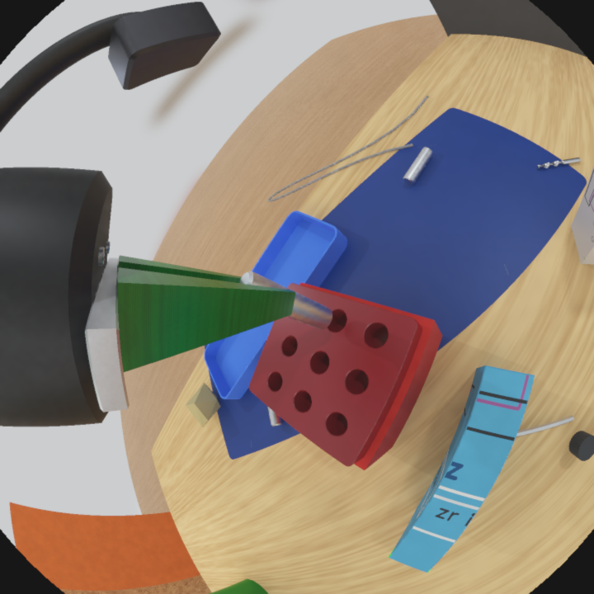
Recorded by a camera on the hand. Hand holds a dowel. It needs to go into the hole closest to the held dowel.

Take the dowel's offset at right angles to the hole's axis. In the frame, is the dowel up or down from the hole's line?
It's down from the line in the frame.

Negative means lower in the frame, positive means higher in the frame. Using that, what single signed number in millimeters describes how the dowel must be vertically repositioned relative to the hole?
+2 mm

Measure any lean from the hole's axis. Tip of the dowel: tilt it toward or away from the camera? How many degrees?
Away, 12°

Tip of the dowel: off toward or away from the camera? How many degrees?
Toward, 12°
